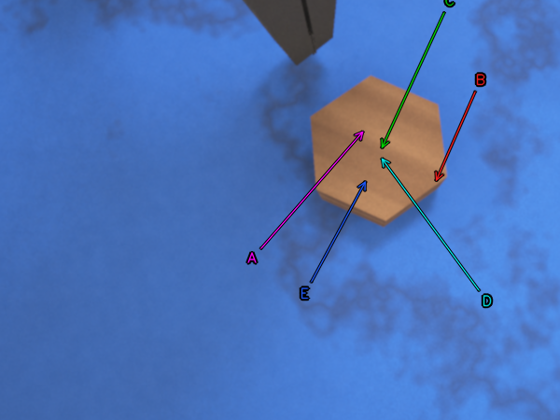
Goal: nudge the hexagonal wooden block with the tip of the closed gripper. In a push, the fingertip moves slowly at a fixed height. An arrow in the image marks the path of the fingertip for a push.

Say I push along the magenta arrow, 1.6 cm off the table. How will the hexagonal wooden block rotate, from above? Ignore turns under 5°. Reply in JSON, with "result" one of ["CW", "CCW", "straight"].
{"result": "CW"}
